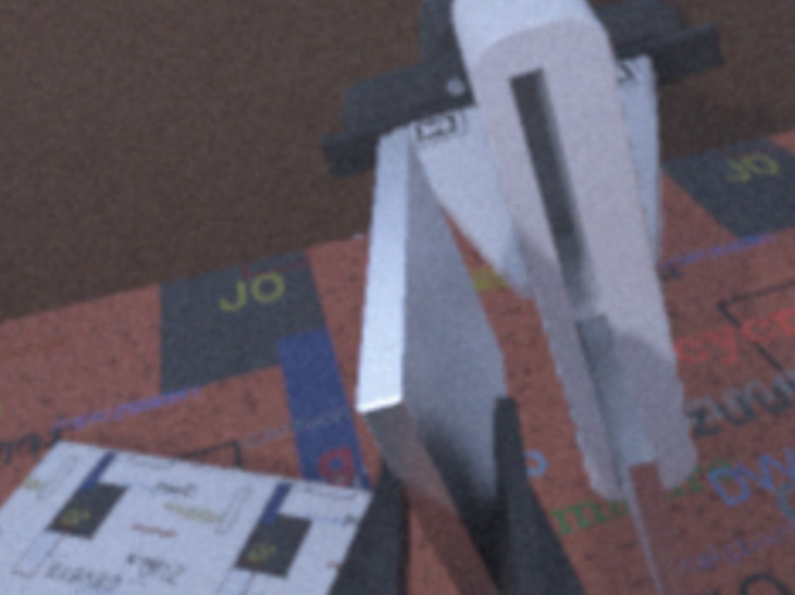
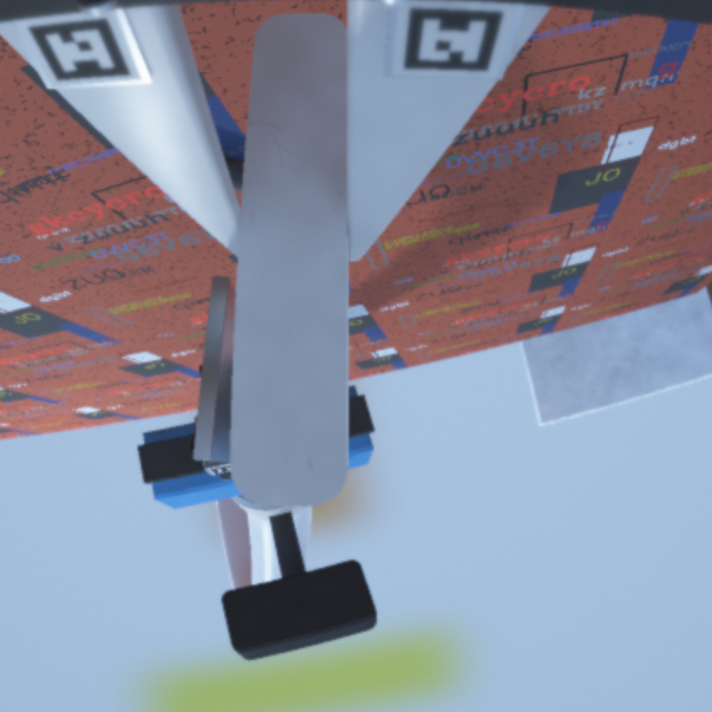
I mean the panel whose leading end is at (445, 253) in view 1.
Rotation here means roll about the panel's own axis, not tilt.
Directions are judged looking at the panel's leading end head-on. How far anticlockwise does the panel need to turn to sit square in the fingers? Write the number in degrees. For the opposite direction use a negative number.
+18
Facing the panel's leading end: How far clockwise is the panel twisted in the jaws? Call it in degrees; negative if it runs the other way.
+18
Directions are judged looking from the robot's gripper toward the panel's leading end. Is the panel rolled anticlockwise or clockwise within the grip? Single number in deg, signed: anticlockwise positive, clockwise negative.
+18
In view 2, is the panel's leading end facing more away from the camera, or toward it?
toward
